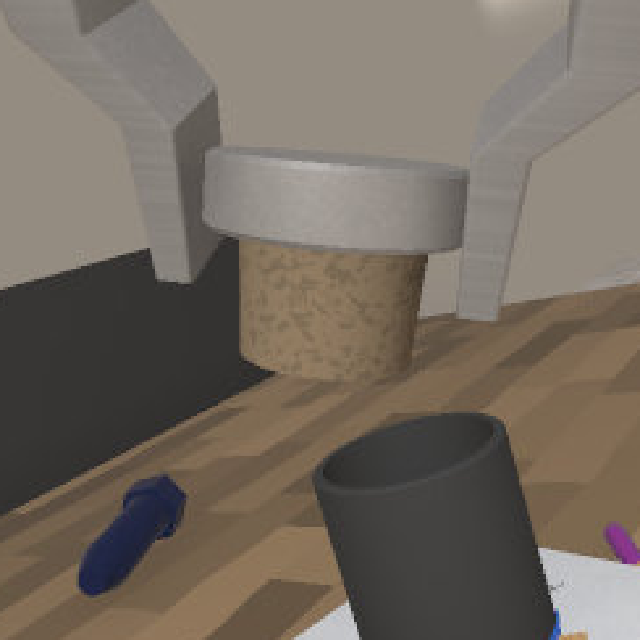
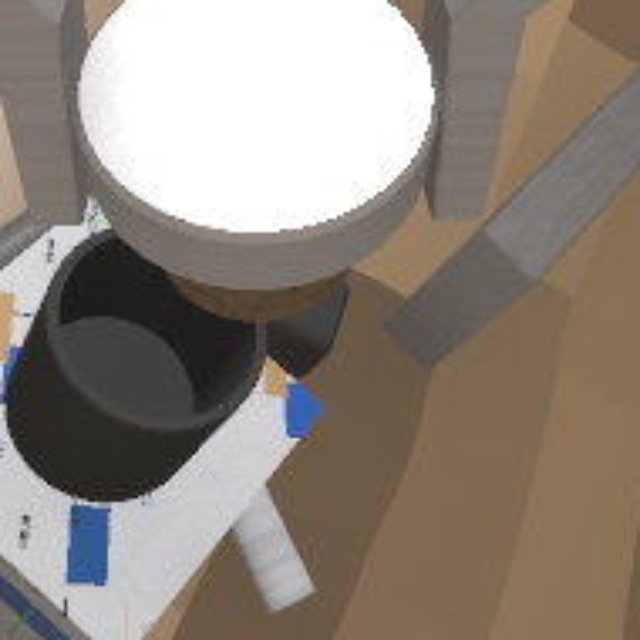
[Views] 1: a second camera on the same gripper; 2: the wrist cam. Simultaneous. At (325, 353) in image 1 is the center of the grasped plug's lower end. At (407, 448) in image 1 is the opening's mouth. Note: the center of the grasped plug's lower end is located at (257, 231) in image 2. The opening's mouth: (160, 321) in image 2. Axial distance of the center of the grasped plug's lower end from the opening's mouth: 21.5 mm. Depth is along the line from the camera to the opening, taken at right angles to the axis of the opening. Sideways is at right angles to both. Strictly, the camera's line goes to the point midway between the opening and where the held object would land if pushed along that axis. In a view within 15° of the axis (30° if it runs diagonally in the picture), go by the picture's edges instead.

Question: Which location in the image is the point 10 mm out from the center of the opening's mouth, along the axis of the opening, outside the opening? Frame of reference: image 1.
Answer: (392, 396)
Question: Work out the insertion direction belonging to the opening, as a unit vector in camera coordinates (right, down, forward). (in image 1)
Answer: [0.28, 0.95, 0.13]
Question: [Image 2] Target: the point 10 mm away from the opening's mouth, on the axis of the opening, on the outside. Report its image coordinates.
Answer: (180, 293)
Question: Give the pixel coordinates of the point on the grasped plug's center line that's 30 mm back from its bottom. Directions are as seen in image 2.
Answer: (256, 101)
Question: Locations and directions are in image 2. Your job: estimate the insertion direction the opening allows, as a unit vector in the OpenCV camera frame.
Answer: [-0.37, 0.49, 0.79]
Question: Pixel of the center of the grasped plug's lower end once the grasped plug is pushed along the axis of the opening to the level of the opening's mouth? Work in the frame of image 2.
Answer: (210, 296)
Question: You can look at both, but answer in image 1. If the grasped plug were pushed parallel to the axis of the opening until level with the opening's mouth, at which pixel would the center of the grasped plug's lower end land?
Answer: (359, 469)
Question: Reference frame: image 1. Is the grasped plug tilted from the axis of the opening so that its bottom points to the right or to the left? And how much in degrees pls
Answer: left, 20°
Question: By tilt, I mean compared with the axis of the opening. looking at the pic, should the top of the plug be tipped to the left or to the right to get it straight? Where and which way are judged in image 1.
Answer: left
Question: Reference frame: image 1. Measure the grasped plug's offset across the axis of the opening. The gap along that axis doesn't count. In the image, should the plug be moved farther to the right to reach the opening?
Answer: Yes
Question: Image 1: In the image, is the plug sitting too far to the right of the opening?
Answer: No
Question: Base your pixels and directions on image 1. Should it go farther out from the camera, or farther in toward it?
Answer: Farther out from the camera, 3.7 mm.
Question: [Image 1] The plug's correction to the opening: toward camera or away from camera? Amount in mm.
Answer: Away from camera, 3.7 mm.
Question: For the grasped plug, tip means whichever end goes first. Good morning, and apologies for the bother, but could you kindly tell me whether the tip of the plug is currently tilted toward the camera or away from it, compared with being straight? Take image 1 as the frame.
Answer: Away
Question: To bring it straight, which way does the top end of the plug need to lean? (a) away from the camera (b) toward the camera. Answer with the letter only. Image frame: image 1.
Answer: a
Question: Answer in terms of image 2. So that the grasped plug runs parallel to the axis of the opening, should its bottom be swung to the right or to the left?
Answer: left
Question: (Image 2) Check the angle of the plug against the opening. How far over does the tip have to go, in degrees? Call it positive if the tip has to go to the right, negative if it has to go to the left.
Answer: -19°
